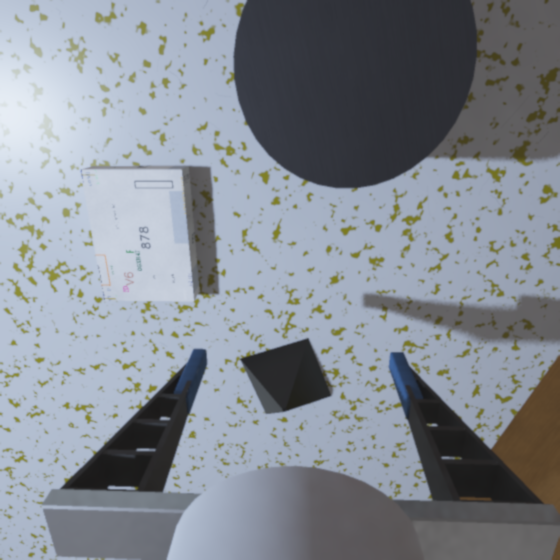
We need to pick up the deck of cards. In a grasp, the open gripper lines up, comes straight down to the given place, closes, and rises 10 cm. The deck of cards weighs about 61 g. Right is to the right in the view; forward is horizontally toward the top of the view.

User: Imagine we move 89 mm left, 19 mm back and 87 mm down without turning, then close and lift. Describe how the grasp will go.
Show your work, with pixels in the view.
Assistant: Open fingertips: (102, 306) and (223, 308)
Their height above the table: 6 mm
Way in: clear.
Between the pads: nothing. They close 6 mm to the side of it.
Answer: The fingers miss it, and close on air.

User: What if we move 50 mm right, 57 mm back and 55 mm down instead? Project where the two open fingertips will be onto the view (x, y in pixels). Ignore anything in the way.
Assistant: (312, 389) and (445, 392)

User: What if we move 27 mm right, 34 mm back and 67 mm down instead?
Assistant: (274, 346) and (406, 348)

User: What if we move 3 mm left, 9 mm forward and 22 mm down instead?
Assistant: (209, 316) and (375, 318)

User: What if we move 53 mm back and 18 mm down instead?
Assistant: (220, 422) and (372, 426)
